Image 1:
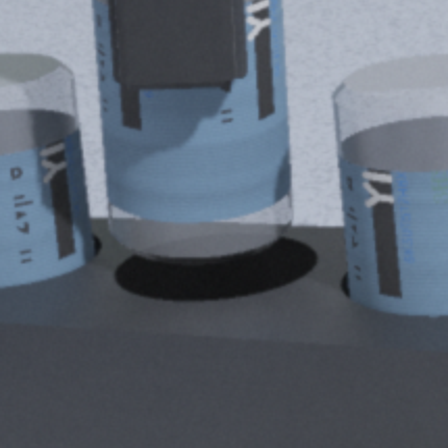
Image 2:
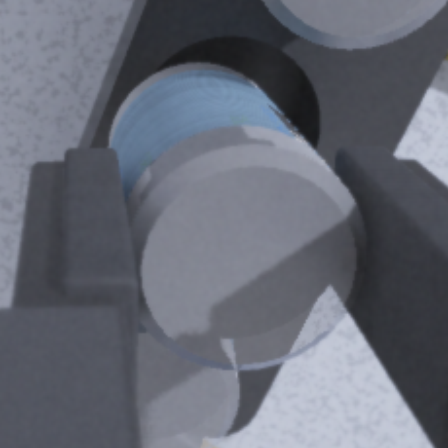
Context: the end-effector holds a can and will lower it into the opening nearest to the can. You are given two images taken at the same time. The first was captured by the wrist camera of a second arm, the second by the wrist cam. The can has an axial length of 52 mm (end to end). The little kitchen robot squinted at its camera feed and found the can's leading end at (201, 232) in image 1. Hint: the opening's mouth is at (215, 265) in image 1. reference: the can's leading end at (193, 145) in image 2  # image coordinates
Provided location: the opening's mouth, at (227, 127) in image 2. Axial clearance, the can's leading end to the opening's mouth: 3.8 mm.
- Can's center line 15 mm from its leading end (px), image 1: (196, 143)
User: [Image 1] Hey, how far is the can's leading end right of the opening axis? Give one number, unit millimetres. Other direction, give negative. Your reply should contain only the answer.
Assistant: -1.6
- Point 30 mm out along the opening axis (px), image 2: (243, 191)
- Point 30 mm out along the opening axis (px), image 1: (196, 81)
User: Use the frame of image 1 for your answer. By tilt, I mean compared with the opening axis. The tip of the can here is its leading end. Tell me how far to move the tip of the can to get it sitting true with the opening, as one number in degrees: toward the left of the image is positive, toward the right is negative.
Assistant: -2°
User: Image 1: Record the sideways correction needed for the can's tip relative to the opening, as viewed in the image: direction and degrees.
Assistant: Right, 2°
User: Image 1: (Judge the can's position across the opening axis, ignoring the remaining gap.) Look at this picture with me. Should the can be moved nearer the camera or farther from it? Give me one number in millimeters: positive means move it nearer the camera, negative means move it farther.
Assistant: +6.1 mm
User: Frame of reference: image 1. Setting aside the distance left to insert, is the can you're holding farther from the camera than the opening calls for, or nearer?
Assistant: Farther
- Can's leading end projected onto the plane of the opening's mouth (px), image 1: (204, 254)
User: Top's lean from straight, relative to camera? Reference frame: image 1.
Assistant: 5° toward the camera.
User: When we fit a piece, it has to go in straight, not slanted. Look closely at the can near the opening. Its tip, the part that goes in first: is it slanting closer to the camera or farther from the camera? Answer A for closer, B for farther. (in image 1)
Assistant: B
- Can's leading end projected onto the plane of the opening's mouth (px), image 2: (192, 138)
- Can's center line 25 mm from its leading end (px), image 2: (215, 194)
